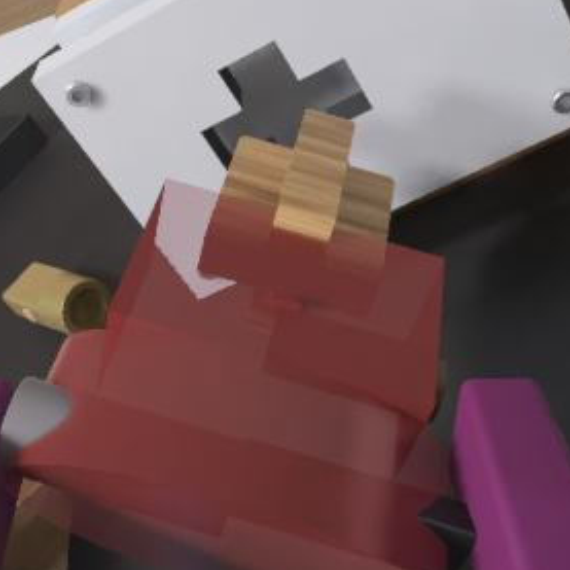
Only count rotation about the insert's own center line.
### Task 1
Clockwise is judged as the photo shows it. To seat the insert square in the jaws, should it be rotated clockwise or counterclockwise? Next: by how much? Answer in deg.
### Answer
10.8° counterclockwise
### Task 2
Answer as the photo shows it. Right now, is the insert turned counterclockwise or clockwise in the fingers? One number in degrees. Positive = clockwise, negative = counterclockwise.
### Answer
10.8
